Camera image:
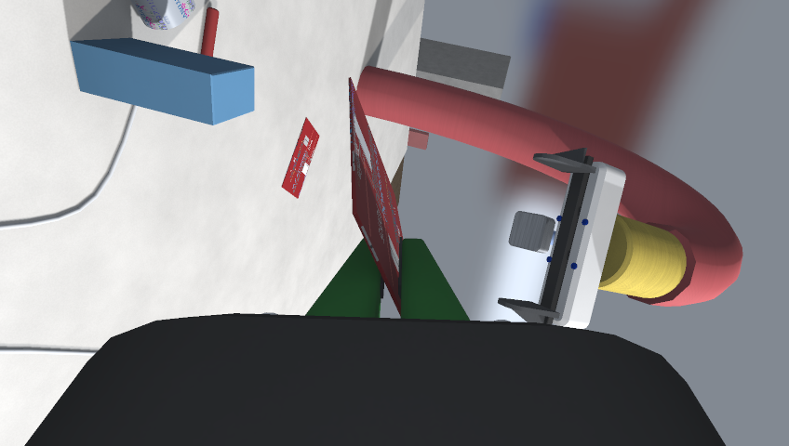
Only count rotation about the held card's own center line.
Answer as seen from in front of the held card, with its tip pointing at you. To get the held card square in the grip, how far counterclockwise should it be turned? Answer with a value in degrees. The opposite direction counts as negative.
18
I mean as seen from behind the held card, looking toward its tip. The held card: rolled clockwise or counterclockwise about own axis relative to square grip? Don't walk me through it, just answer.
Counterclockwise
